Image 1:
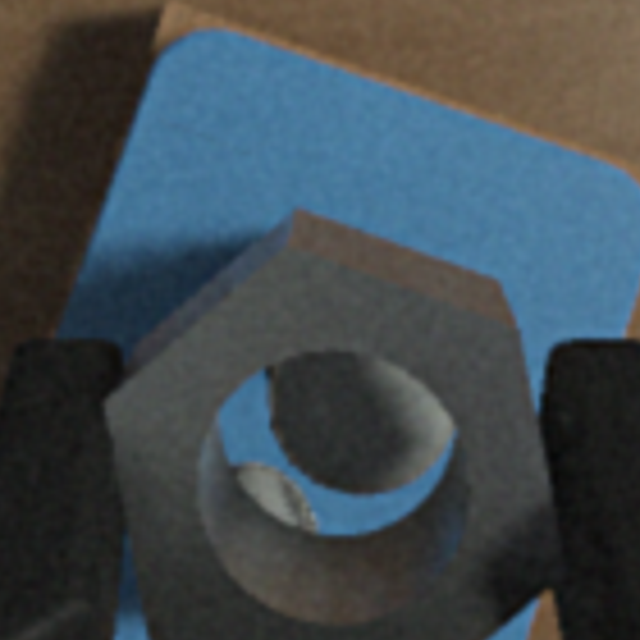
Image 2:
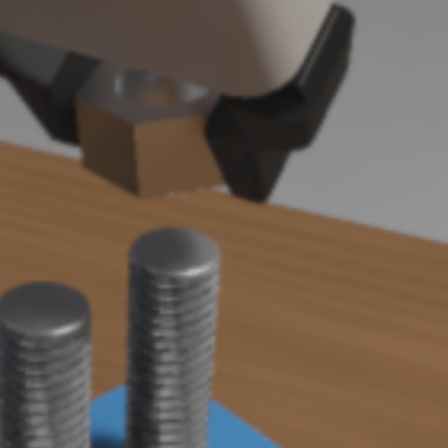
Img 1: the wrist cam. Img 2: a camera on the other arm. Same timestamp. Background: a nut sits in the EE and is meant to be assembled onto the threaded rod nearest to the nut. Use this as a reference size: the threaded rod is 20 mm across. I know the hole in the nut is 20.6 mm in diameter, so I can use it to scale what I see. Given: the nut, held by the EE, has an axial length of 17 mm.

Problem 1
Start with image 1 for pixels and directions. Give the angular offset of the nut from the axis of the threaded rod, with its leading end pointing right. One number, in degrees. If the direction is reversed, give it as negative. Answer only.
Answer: +4

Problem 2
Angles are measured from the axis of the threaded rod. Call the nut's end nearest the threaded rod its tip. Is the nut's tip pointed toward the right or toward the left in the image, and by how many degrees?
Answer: Toward the right, 4°

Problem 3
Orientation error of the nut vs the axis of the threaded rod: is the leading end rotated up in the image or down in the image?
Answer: Up

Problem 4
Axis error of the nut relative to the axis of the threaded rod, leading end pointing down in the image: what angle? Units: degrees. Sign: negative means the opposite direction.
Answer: -4

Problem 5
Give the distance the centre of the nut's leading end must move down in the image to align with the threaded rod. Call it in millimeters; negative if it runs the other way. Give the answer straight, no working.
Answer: +3.2

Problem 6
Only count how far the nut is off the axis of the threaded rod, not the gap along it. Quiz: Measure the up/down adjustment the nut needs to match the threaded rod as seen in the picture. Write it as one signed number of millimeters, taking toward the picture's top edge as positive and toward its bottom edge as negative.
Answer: -3.2 mm
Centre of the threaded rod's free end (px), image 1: (364, 399)
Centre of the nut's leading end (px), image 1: (336, 416)
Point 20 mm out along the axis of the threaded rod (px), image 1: (382, 454)
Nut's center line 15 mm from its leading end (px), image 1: (333, 477)
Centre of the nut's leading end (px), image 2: (169, 155)
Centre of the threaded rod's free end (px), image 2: (174, 249)
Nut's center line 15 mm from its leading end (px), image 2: (165, 91)
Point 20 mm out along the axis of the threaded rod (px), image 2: (178, 166)
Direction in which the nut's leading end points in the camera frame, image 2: [0.08, 0.82, 0.56]
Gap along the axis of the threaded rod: 19.9 mm
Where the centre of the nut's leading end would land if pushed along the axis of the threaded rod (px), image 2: (166, 237)
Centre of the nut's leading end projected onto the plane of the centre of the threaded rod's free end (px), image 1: (325, 366)

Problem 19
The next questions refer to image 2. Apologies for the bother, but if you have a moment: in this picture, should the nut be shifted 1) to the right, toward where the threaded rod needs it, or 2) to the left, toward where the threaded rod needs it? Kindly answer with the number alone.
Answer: 1

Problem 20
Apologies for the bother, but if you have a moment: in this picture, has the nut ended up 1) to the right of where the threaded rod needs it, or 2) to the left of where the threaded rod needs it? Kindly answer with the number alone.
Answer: 2
